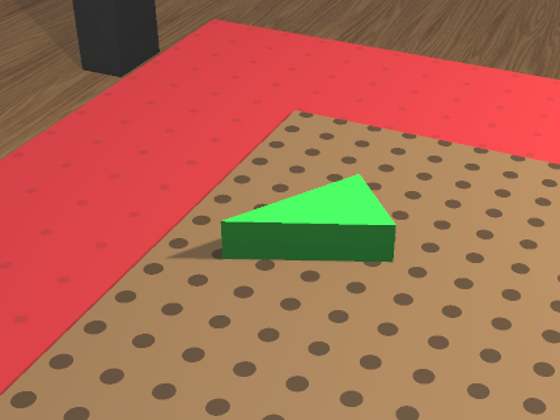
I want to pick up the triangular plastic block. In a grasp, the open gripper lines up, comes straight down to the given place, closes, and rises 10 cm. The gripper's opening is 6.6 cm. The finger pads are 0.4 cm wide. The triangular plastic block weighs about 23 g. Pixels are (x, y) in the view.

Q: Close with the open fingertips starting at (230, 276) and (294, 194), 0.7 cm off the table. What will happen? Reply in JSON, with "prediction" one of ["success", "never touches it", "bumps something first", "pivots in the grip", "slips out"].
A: {"prediction": "success"}
